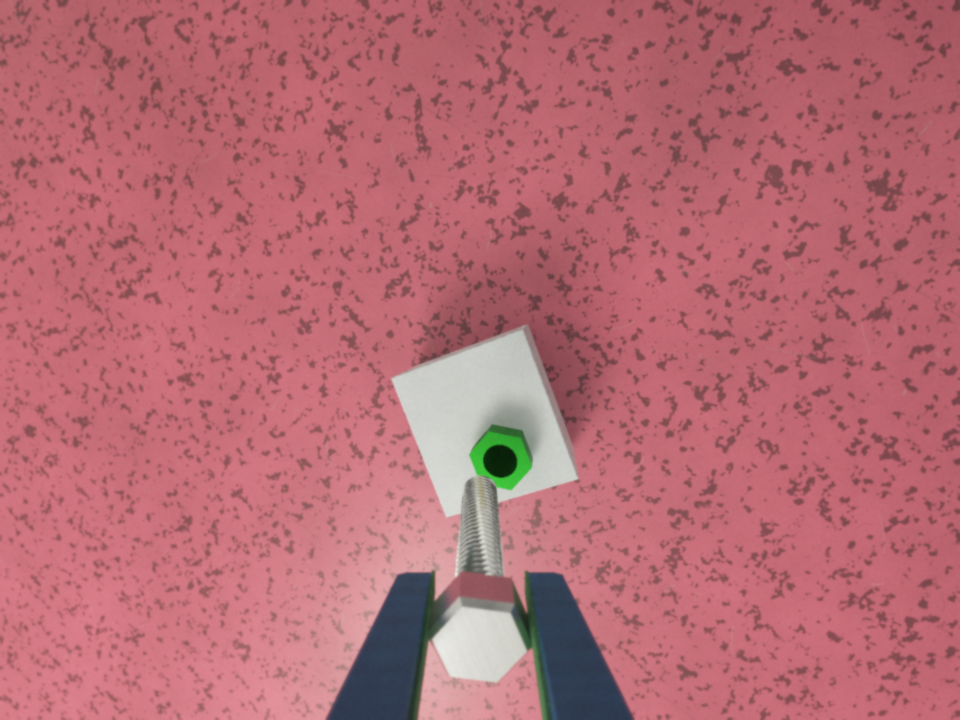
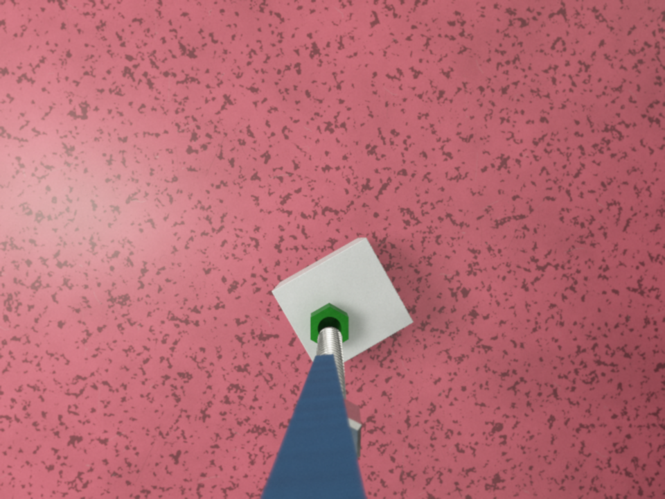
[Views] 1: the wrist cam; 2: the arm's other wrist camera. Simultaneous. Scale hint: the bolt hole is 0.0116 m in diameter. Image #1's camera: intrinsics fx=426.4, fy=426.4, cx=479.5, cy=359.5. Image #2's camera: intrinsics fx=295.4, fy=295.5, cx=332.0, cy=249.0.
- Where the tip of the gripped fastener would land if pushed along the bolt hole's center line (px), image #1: (490, 461)
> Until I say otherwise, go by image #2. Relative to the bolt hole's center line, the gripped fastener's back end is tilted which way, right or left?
Left
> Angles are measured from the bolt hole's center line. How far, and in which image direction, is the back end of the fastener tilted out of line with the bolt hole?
4° to the left
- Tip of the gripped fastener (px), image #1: (479, 490)
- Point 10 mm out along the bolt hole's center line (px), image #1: (496, 473)
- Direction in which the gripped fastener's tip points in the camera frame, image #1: [0.00, -0.20, 0.98]
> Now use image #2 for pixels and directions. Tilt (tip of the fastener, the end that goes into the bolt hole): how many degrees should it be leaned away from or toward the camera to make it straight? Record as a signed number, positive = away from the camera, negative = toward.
9°
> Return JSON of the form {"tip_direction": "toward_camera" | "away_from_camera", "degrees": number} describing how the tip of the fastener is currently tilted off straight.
{"tip_direction": "toward_camera", "degrees": 9}
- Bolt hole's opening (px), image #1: (500, 461)
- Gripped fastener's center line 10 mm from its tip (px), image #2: (329, 351)
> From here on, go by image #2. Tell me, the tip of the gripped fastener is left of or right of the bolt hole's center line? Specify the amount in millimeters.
0 mm
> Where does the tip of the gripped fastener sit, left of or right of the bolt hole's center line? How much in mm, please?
0 mm
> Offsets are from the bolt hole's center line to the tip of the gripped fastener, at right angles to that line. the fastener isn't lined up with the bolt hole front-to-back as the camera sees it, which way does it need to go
back, away from the camera
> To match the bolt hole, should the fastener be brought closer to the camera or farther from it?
Farther
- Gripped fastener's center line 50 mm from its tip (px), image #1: (479, 642)
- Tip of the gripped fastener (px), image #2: (330, 338)
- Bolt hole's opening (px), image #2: (329, 328)
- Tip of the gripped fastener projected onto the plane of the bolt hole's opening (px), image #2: (328, 322)
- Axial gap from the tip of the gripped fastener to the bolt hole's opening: 23 mm
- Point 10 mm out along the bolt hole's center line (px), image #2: (330, 335)
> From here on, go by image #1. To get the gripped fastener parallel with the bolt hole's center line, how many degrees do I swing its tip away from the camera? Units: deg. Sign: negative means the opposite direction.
1
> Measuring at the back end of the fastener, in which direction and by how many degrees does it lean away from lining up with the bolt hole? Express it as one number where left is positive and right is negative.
-10°
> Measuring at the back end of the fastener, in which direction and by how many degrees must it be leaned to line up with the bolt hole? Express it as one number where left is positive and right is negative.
+10°
